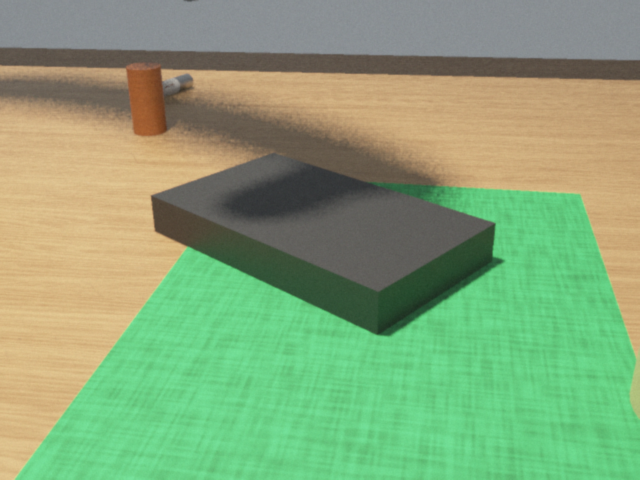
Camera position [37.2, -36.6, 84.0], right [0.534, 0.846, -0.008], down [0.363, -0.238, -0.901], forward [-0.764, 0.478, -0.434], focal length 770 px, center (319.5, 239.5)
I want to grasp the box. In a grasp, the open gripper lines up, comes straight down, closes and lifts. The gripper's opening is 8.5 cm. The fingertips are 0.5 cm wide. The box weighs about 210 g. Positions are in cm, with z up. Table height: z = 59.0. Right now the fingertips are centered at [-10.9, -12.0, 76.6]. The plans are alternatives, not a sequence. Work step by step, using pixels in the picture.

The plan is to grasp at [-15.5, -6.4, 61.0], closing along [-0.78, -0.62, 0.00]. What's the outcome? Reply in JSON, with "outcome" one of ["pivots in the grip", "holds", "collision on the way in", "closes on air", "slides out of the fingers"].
Open fingertips: [245, 168] and [339, 179]
Their height above the table: 2.0 cm
Way in: clear.
The fingers overlap it by 1.0 cm from their tips.
They meet a corner or a slope.
That's too steep for friction to hold.
Answer: {"outcome": "slides out of the fingers"}

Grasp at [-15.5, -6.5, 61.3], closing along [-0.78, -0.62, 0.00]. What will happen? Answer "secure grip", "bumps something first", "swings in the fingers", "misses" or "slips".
Open fingertips: [244, 164] and [338, 175]
Their height above the table: 2.3 cm
Way in: clear.
The fingers overlap it by 0.7 cm from their tips.
They meet a corner or a slope.
That's too steep for friction to hold.
Answer: slips
